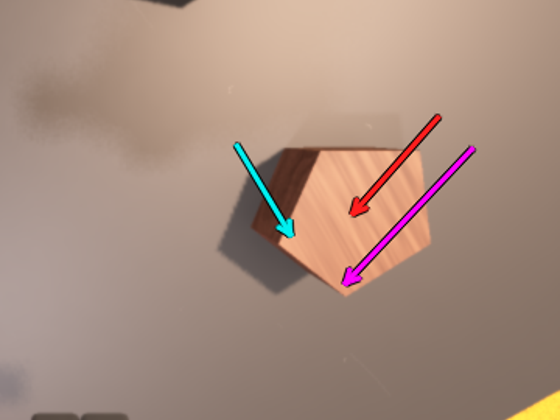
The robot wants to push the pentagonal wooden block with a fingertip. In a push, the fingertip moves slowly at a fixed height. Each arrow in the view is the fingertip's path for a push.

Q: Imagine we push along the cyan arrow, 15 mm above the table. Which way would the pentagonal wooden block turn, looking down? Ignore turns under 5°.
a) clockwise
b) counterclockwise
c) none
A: b
